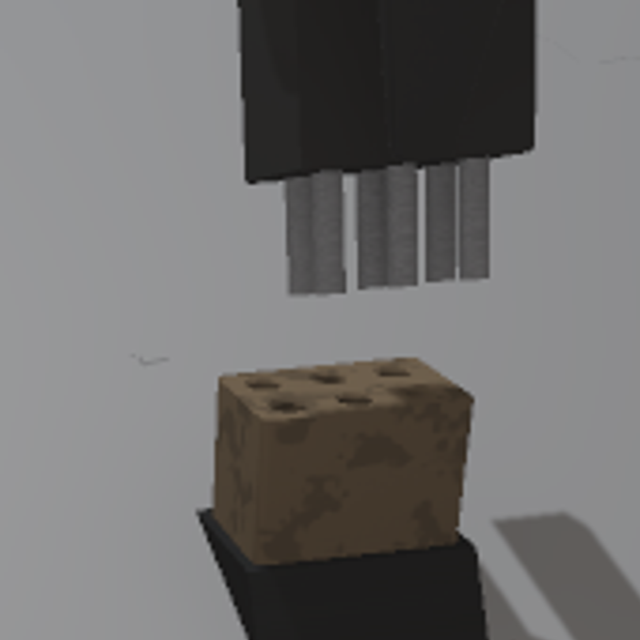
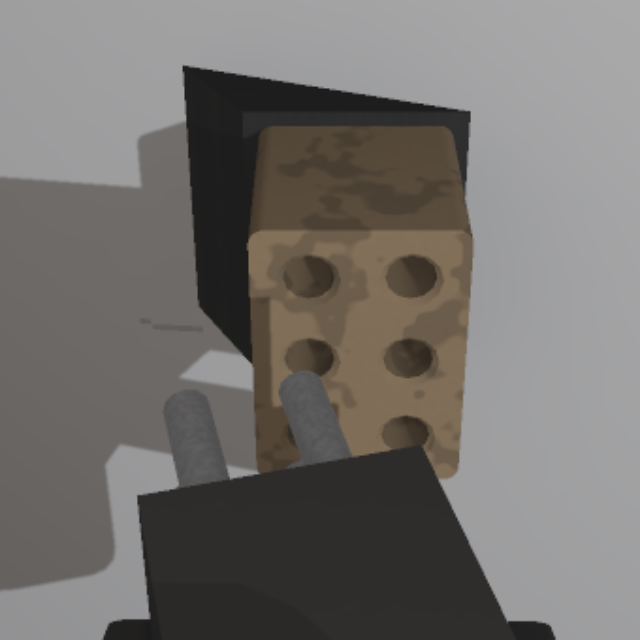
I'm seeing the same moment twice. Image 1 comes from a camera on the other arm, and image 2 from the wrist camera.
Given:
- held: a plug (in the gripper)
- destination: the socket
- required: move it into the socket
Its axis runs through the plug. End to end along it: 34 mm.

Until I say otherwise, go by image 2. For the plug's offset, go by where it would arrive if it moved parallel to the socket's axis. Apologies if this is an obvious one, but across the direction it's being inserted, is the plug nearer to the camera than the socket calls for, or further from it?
further

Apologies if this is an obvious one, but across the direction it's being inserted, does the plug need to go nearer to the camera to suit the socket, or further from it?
nearer

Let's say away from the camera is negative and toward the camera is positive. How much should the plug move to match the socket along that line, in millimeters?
+1 mm

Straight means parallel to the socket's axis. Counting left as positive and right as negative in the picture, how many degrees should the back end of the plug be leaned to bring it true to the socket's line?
15°

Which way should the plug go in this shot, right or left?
It should go right.

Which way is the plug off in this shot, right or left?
It's off to the left.

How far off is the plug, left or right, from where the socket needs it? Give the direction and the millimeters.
8 mm left
